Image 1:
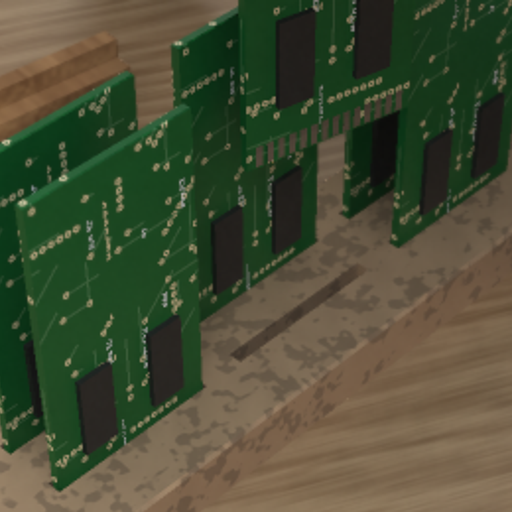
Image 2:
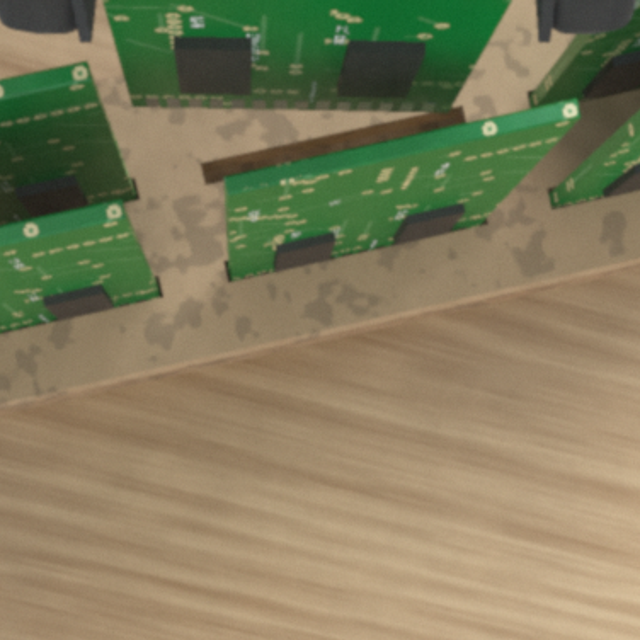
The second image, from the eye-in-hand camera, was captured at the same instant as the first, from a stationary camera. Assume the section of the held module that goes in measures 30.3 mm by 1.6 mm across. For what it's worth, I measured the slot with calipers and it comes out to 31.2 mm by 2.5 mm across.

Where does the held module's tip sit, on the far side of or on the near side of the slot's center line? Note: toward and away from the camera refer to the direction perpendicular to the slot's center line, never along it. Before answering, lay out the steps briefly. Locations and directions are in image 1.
Image 1: tip at (326, 137), slot at (300, 311)
Image 2: tip at (291, 101), slot at (334, 145)
Let g be the gap along the axis, d the offset away from image 1's camera, and s the offset to the right in image 1
s ≈ 3.5 mm
In image 1 it looks 26.8 mm out along the axis: 0.74 g + 0.67 d - 0.01 s = 26.8
In image 2 it looks 2.6 mm out along the axis: 0.21 g - 0.92 d + 0.32 s = 2.6
Solving: g = 31.3 mm, d = 5.5 mm
Final answer: Far side
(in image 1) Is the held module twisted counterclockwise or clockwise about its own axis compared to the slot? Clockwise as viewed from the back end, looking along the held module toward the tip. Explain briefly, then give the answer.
Across its tip, its midline runs from (244, 170) to (405, 105)
Matched to the slot, that would run from (258, 181) to (390, 95)
So it's rolled about 13° clockwise
Final answer: Clockwise
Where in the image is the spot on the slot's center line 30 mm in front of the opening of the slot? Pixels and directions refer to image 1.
(303, 164)
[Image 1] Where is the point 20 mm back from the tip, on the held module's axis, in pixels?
(329, 25)
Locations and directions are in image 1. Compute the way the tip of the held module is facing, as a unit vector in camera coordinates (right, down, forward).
[0.00, 0.68, 0.74]
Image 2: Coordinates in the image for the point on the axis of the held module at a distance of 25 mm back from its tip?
(302, 27)
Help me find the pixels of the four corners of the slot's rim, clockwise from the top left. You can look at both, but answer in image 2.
(200, 163), (462, 105), (467, 127), (205, 185)
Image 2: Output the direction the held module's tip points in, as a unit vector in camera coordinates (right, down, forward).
[-0.08, -0.11, 0.99]
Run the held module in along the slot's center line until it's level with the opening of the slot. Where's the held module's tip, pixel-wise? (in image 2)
(282, 166)
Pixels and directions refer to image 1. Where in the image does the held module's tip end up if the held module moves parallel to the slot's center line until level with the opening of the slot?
(322, 289)
